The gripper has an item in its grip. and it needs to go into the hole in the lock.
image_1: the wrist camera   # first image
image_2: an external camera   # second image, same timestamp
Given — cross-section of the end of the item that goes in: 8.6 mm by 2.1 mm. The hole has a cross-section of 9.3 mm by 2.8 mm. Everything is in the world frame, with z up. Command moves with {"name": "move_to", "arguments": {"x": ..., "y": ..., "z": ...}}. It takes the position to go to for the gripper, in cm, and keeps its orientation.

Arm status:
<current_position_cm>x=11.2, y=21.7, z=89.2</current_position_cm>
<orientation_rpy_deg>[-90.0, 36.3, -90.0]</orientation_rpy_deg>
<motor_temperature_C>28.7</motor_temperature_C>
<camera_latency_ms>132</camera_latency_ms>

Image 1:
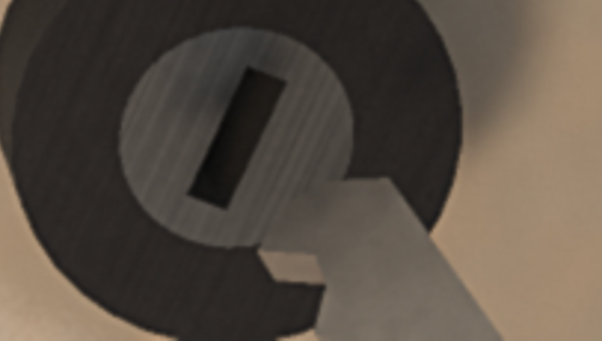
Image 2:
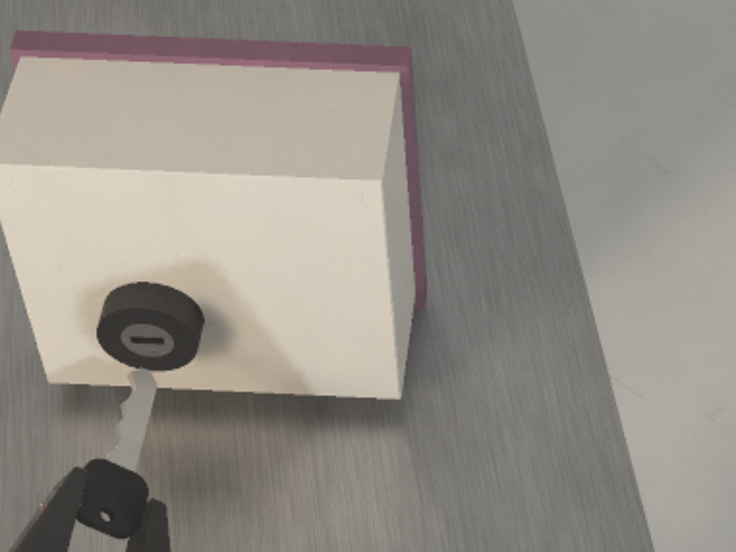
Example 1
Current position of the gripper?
x=11.2, y=21.7, z=89.2
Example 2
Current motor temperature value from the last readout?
28.7 C
